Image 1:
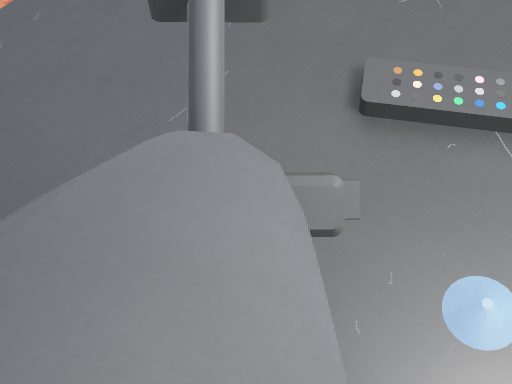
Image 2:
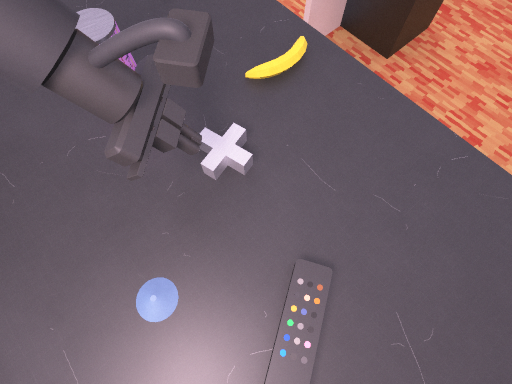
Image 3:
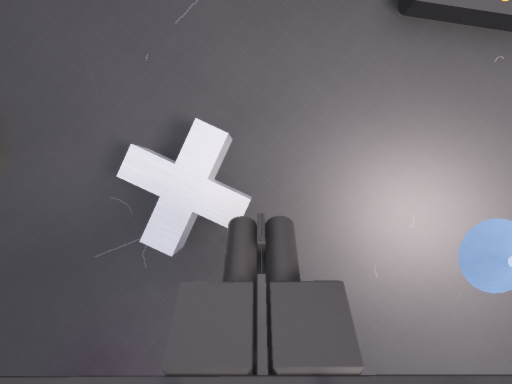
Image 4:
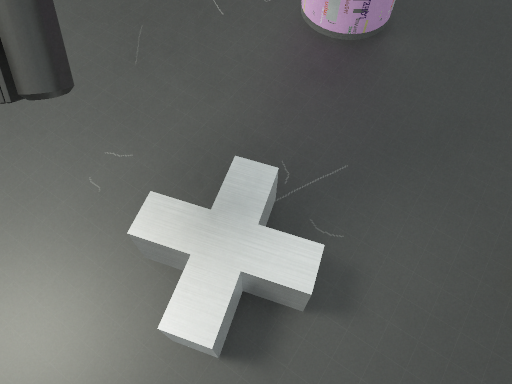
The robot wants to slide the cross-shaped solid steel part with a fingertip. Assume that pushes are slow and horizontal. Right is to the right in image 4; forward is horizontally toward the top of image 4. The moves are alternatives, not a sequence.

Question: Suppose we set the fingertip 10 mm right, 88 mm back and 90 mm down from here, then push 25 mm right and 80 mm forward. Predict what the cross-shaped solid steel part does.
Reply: It slides, and turns clockwise by about 20° (seen from above).

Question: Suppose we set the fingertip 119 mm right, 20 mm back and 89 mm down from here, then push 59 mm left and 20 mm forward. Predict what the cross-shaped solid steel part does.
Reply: It slides, and turns counterclockwise by about 20° (seen from above).

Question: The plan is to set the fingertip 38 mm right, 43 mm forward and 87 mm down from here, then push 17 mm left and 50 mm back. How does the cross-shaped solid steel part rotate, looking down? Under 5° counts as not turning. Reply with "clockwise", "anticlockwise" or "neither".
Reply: anticlockwise

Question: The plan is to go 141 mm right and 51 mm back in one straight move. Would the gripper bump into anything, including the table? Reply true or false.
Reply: false

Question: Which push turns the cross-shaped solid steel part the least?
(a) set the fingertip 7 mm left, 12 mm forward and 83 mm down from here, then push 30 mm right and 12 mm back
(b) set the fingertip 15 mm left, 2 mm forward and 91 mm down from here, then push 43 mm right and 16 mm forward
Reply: (a)

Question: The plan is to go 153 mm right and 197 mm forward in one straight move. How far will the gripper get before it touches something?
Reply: About 162 mm

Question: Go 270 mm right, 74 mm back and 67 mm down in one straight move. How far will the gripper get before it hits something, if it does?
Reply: All the way

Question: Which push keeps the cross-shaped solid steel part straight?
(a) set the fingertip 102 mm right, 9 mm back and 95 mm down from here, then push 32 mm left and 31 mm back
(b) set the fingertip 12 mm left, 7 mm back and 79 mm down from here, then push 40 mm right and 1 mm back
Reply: (b)
